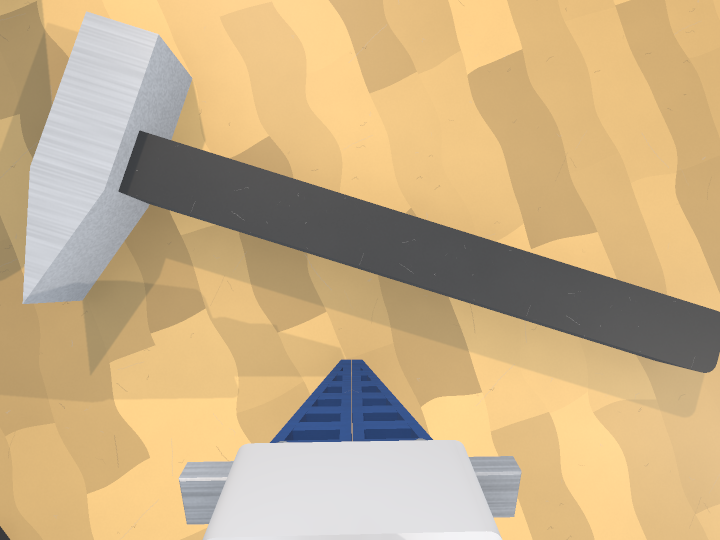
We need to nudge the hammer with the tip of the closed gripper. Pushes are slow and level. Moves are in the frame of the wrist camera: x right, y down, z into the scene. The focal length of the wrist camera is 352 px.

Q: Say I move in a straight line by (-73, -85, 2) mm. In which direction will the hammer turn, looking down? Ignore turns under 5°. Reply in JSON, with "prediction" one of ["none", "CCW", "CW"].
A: {"prediction": "CCW"}

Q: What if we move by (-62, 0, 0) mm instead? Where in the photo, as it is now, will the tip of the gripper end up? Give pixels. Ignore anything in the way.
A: (205, 371)
